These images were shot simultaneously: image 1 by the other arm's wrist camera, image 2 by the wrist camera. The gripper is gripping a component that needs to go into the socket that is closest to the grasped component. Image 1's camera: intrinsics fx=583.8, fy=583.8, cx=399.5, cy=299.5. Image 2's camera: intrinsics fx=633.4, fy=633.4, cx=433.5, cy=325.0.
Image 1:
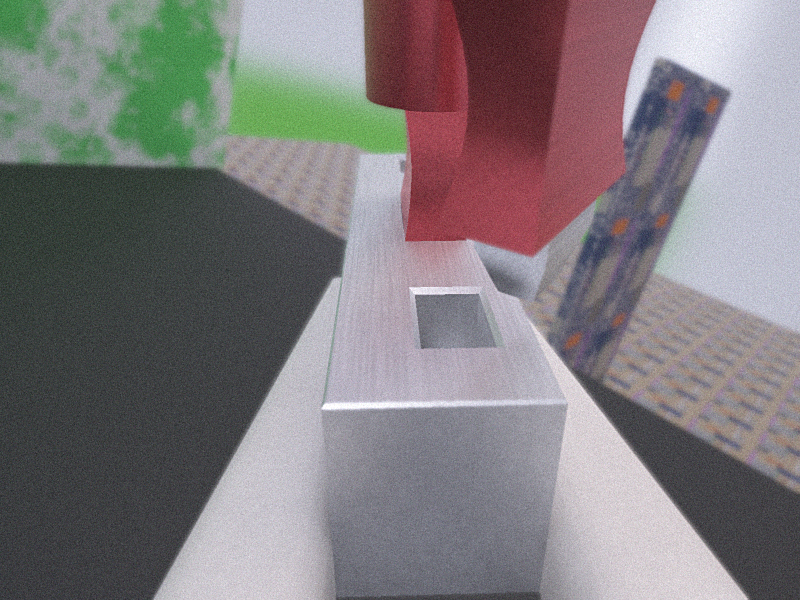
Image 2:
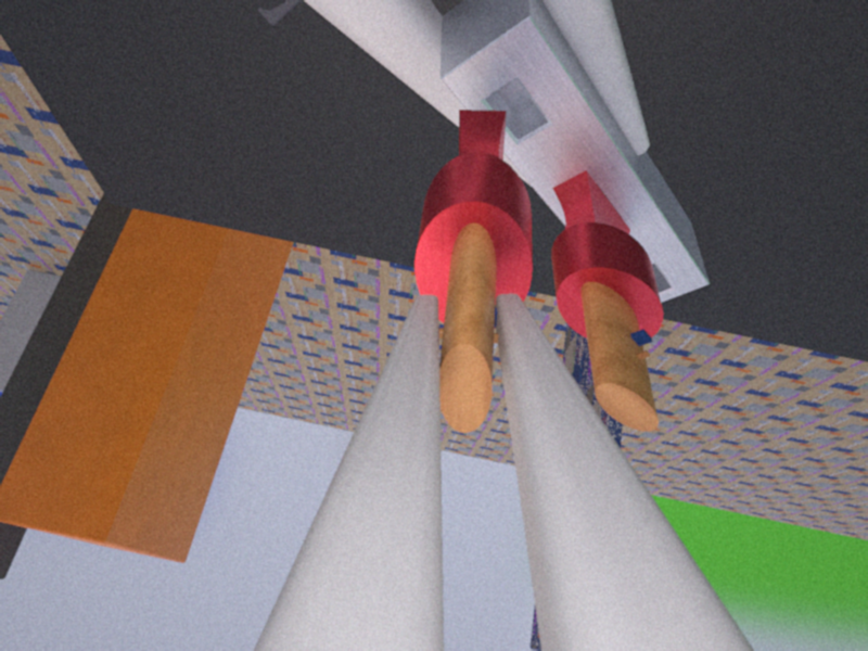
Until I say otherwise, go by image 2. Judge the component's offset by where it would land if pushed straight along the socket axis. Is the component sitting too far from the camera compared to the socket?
Yes

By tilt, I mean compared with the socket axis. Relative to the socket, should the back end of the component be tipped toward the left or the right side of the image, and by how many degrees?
Toward the right side, 3 degrees

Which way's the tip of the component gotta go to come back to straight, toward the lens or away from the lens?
Toward

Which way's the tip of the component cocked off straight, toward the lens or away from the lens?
Away

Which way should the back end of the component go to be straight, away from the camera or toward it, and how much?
Away from the camera, 4 degrees.

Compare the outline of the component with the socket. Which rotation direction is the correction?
Counterclockwise

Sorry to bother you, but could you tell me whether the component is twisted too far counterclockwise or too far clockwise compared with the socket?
Clockwise

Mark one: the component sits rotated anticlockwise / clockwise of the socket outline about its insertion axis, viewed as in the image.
clockwise

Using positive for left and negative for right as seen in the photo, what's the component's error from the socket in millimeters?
+9.6 mm

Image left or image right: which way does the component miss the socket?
Image left
